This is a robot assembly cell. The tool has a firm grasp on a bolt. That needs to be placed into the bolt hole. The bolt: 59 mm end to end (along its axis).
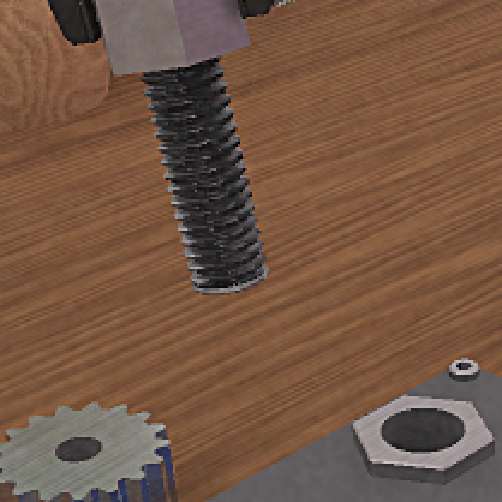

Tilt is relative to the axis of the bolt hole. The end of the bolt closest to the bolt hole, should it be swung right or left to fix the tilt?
It should be swung left.
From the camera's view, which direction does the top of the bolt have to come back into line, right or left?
Right
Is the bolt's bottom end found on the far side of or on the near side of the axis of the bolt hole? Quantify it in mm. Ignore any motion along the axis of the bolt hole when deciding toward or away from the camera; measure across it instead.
far side, 13 mm
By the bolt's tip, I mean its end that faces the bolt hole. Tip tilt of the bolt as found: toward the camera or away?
As found, the tip is tilted 7° toward the camera.
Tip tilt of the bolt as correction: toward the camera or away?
As correction, the tip should be tilted 7° away from the camera.
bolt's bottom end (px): (231, 281)
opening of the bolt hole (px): (422, 429)
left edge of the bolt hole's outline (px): (380, 432)
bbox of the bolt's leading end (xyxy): [195, 268, 266, 295]
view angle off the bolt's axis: 73°
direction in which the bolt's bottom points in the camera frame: [0.17, 0.85, 0.50]
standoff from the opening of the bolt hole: 29 mm
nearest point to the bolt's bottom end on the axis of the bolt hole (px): (419, 299)
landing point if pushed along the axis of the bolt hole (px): (245, 409)
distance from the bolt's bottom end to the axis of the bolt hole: 39 mm
